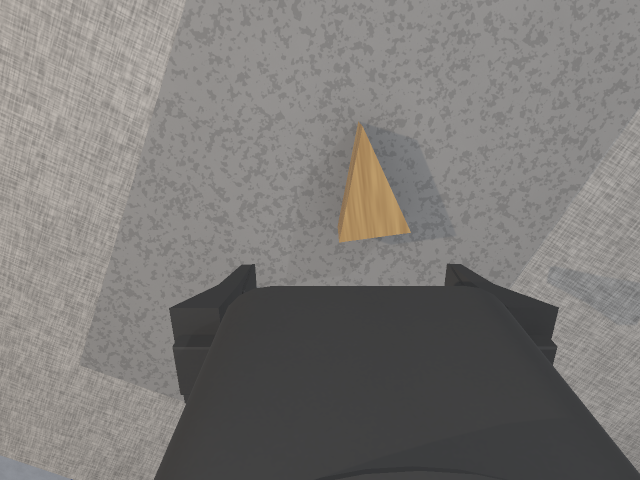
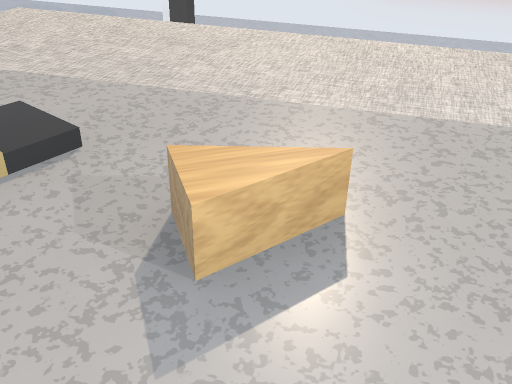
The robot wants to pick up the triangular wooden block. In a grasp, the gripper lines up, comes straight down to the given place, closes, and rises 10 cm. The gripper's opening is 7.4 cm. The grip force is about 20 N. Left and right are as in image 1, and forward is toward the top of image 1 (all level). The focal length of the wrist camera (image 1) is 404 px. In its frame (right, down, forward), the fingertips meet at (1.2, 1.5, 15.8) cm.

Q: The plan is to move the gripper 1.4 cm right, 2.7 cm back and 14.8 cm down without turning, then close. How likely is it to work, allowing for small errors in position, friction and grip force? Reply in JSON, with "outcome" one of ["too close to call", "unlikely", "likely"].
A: {"outcome": "too close to call"}

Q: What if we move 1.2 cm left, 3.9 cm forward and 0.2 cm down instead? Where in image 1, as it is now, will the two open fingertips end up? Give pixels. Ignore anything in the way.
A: (218, 178) and (422, 177)

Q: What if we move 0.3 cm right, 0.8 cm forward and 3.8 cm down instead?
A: (273, 225) and (430, 224)
